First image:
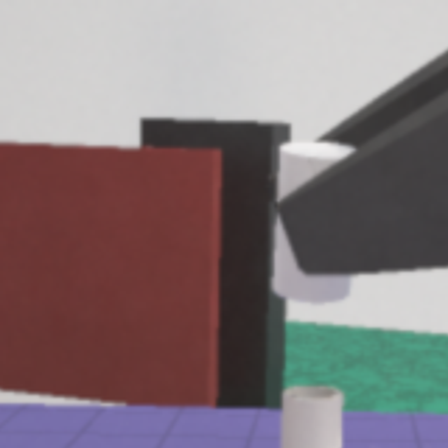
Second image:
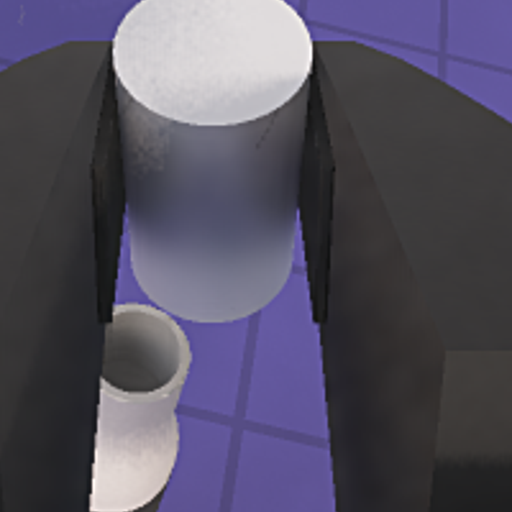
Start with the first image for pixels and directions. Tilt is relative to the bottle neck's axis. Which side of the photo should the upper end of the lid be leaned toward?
The left.
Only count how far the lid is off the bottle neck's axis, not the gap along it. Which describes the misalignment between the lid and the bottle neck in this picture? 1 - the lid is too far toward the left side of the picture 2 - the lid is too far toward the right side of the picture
1
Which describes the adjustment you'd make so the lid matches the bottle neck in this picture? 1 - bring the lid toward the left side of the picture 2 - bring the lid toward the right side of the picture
2
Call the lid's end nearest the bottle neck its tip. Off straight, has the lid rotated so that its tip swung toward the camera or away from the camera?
Away from the camera
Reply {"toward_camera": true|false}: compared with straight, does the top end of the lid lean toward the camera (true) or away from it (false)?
{"toward_camera": true}
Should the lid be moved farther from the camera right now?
No
